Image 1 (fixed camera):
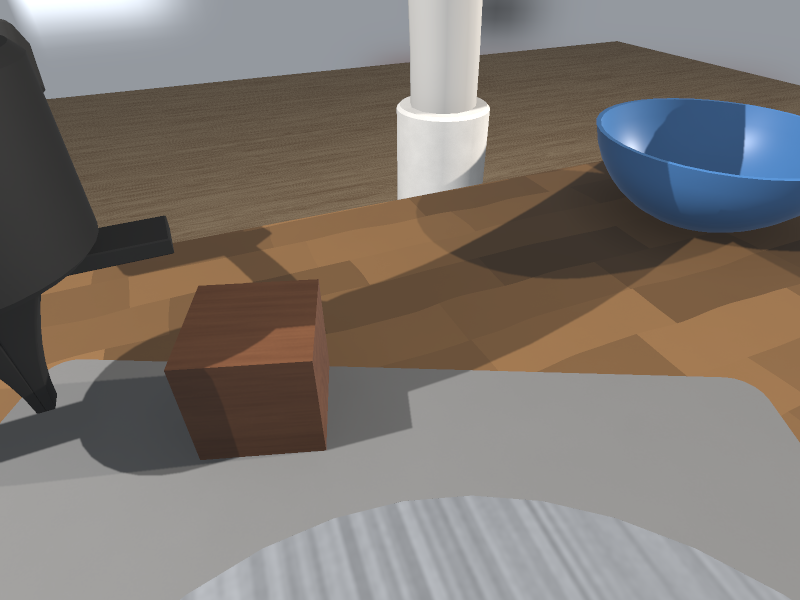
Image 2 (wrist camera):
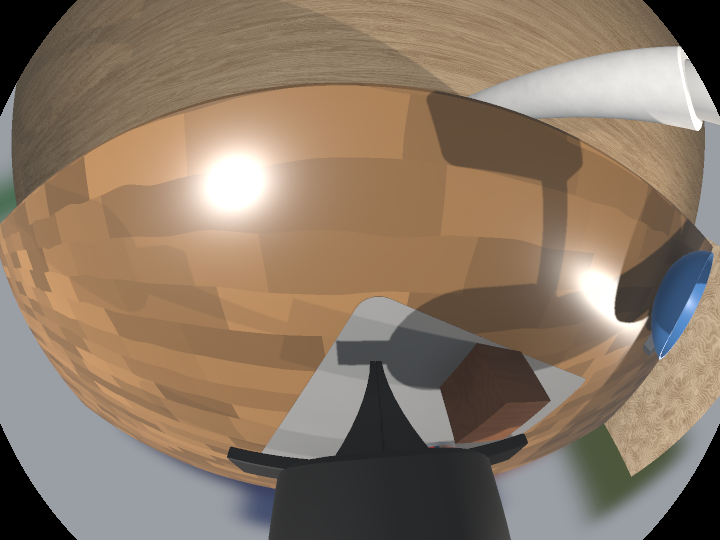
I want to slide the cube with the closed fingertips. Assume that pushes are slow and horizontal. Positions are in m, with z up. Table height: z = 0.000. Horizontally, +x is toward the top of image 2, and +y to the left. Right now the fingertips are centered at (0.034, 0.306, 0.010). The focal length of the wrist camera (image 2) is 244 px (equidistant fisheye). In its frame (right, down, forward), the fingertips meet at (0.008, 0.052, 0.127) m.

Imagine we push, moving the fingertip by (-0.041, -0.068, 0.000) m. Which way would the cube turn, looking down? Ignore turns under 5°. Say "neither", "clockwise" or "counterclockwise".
counterclockwise

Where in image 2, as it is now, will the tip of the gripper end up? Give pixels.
(467, 393)

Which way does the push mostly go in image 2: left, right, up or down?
right

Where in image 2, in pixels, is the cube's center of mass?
(493, 395)

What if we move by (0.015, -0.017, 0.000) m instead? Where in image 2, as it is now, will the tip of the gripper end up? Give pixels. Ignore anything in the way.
(410, 344)
